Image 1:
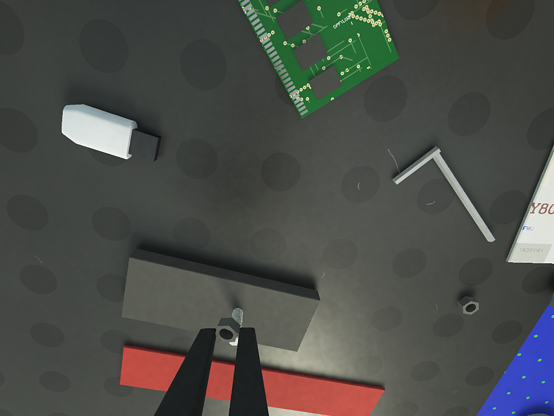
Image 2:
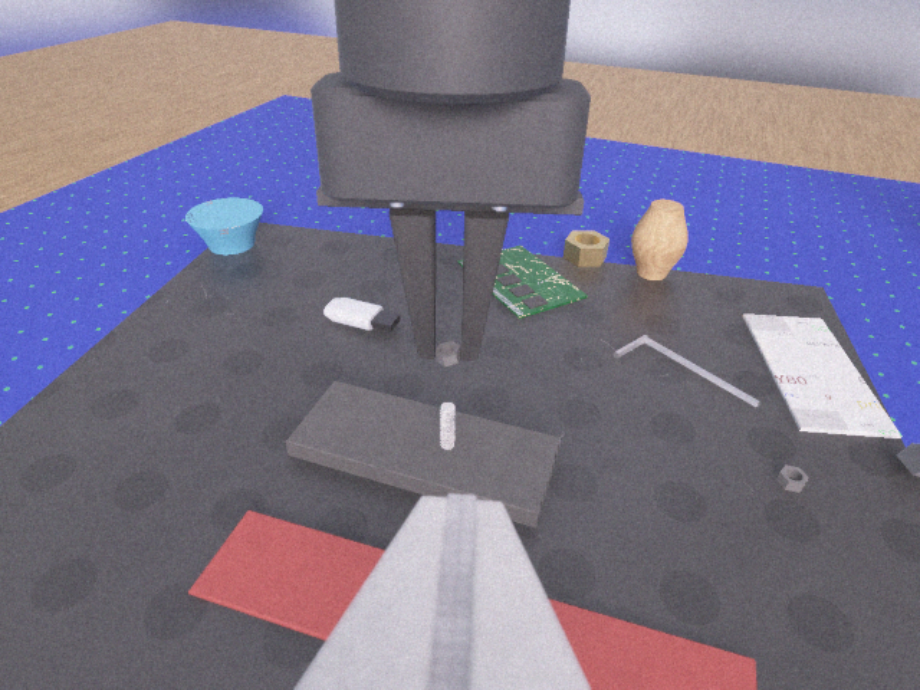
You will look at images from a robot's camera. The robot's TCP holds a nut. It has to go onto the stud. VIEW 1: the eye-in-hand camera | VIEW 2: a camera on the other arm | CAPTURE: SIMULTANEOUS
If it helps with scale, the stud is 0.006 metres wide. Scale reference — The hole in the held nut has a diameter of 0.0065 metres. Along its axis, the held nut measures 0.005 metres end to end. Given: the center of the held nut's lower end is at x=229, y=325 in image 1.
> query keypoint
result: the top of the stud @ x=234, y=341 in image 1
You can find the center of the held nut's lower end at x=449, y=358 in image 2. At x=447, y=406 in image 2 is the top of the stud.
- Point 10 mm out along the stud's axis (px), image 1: x=232, y=358
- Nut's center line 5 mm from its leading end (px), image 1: x=226, y=334
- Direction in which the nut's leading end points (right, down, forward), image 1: [0.17, -0.39, 0.91]
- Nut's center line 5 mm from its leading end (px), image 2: x=447, y=349
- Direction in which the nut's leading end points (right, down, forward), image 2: [0.19, 0.78, 0.60]
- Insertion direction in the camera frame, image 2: [-0.02, 0.80, 0.60]
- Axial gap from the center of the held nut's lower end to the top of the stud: 8.9 mm
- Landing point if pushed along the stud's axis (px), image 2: x=449, y=375
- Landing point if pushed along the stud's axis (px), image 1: x=231, y=311
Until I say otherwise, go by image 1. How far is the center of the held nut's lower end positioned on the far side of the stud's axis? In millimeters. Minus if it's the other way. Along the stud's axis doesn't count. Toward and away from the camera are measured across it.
-19.4
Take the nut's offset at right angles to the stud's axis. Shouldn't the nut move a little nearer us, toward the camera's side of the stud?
No
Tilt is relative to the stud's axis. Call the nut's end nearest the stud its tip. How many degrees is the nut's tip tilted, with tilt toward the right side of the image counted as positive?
11°
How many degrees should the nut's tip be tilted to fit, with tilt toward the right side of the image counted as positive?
-11°
